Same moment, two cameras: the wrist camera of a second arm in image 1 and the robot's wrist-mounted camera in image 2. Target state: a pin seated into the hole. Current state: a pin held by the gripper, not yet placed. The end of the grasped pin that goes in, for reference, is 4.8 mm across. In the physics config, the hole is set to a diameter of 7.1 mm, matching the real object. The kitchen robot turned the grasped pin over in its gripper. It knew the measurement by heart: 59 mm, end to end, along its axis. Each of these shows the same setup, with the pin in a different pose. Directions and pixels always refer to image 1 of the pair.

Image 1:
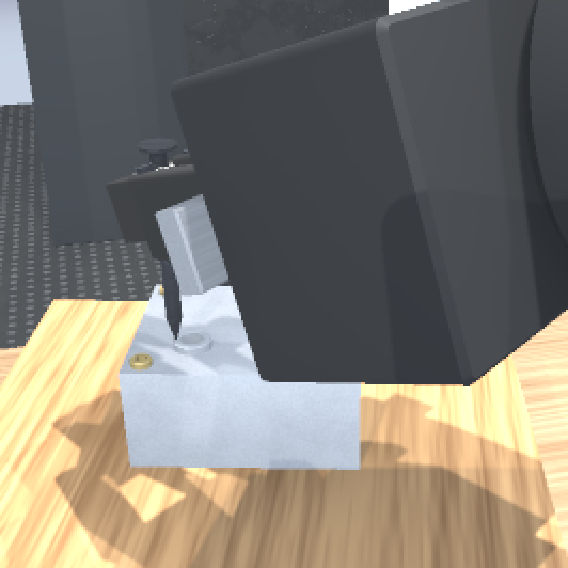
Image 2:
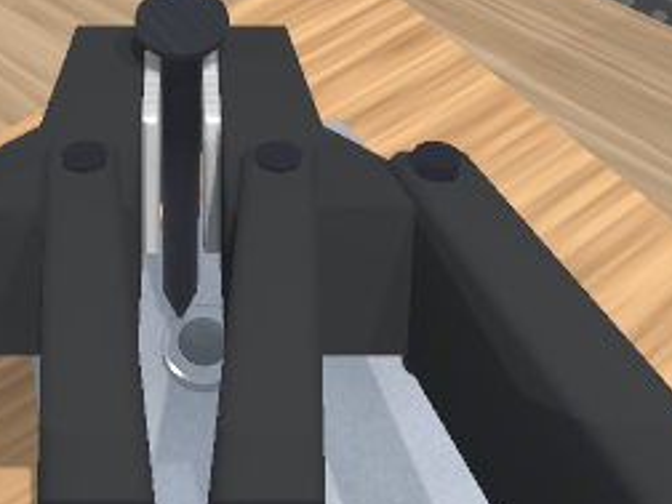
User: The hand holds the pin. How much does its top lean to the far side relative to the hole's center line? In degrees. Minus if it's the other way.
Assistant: 0
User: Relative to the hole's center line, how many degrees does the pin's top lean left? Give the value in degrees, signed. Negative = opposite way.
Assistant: 0
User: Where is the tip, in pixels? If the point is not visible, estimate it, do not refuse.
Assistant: (176, 338)
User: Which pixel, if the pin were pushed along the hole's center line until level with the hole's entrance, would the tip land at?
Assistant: (176, 339)
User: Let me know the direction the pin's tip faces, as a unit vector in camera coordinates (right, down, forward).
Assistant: [0.02, 0.86, 0.50]

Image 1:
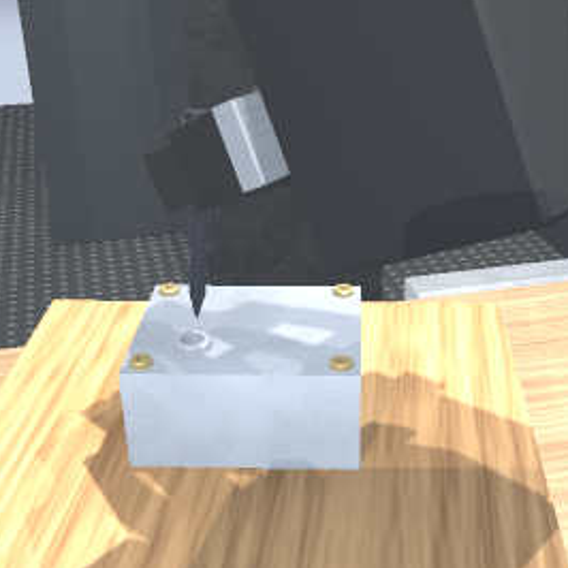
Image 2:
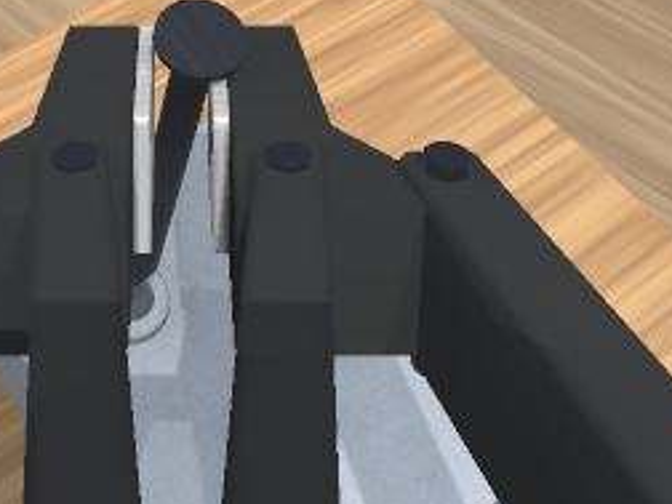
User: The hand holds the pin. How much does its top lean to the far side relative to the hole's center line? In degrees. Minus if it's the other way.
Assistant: 6
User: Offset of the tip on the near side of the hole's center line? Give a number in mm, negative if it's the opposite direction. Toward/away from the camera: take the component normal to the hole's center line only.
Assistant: 0
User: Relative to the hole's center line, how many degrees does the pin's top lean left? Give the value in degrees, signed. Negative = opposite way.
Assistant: -6
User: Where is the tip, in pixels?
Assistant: (196, 317)
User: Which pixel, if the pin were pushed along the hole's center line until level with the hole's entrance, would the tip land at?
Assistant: (198, 338)
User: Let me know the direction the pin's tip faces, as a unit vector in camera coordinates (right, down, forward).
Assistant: [-0.08, 0.92, 0.39]

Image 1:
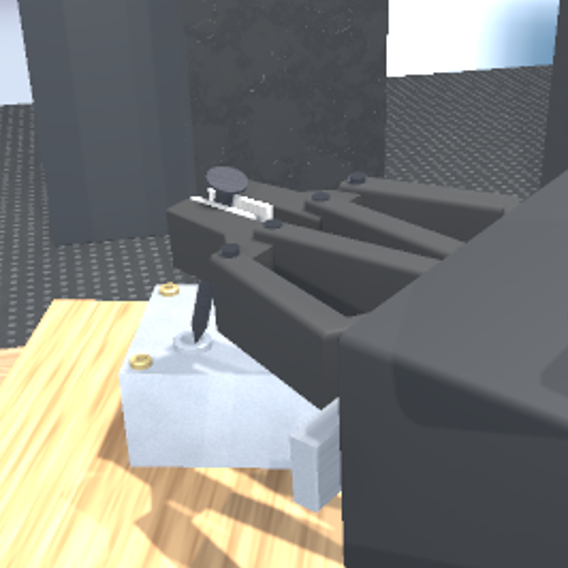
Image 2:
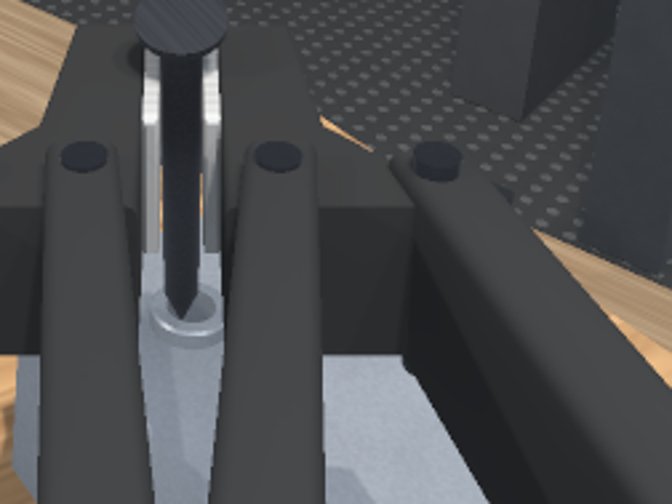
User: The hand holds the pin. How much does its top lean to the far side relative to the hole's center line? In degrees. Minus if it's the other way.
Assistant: -18
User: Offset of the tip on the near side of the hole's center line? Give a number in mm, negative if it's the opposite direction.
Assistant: 3
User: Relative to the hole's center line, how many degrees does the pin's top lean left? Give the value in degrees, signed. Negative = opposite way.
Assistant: -11
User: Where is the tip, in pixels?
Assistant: (196, 342)
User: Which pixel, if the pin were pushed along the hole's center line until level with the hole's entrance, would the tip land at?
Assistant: (196, 343)
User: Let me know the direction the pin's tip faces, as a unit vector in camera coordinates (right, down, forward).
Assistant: [-0.21, 0.68, 0.70]

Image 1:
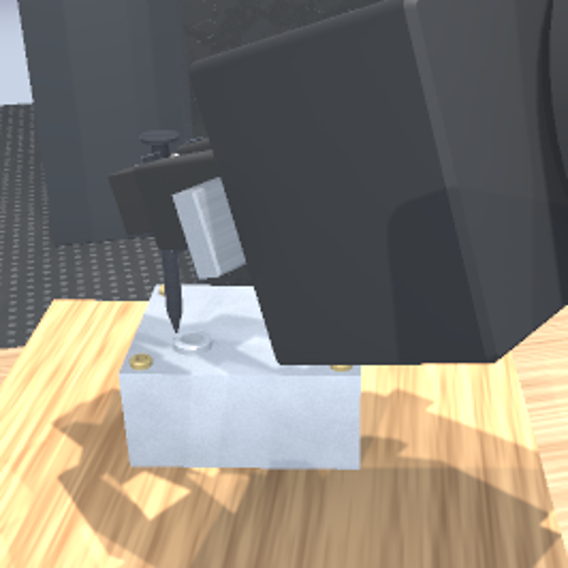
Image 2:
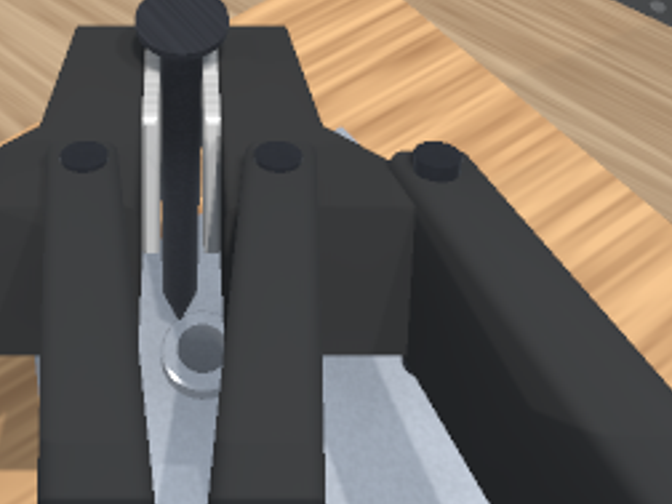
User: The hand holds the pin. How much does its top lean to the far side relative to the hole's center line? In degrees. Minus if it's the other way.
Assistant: 0
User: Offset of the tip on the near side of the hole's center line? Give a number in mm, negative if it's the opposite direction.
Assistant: 0
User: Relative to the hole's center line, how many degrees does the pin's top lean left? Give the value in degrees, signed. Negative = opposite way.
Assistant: 0
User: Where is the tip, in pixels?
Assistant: (176, 332)
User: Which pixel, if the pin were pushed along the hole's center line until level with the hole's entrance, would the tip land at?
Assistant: (177, 339)
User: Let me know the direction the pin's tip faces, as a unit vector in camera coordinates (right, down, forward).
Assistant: [0.01, 0.87, 0.49]

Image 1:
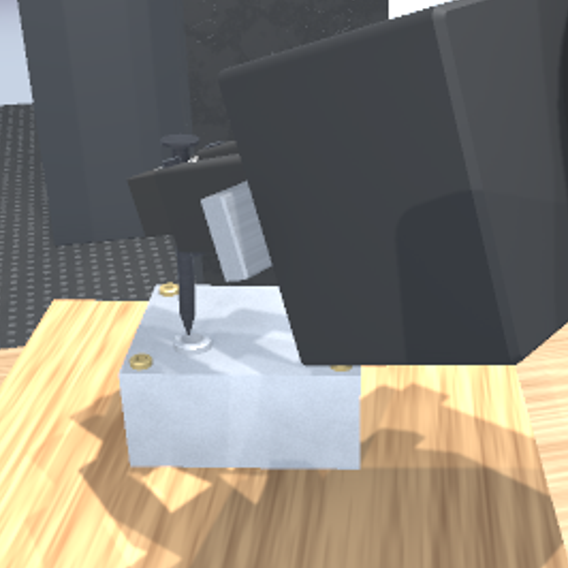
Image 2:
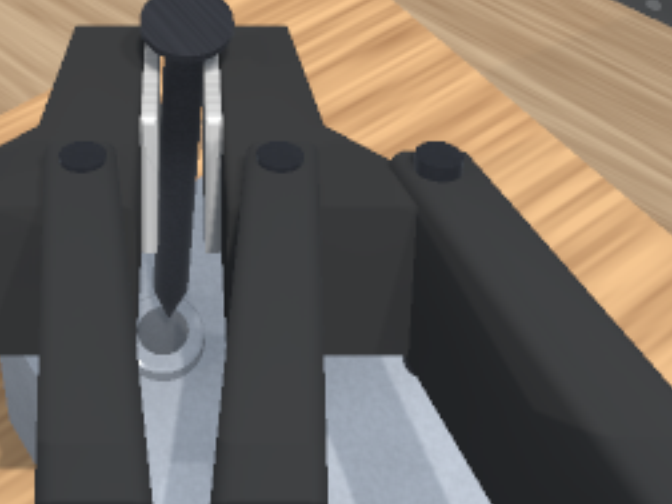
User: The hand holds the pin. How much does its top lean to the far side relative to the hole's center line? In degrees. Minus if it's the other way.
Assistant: 1
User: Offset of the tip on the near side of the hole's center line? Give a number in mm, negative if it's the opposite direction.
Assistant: -2
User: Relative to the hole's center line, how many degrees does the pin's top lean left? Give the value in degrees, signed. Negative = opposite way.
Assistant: -2
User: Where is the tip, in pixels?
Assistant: (188, 335)
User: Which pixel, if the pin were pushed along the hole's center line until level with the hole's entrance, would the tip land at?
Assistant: (188, 335)
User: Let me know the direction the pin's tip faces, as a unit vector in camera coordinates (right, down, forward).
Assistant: [-0.02, 0.88, 0.48]
